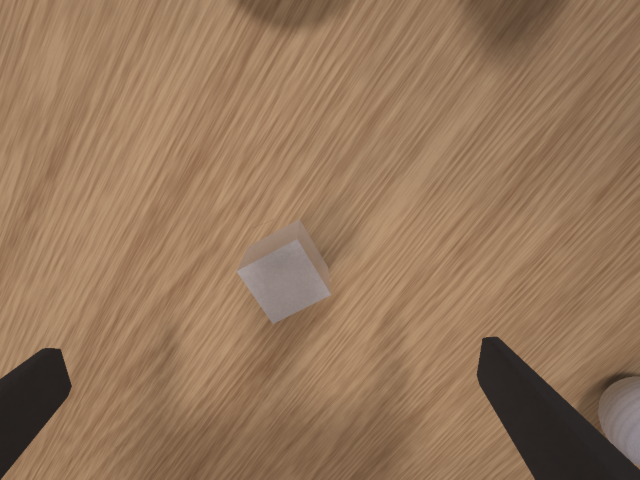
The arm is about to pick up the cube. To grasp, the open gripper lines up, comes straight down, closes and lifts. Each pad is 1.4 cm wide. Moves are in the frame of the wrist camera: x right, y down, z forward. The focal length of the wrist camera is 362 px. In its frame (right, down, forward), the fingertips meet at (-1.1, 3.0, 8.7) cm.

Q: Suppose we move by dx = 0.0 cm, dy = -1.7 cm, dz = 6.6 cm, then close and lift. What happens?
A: It's held firmly, and lifts cleanly.
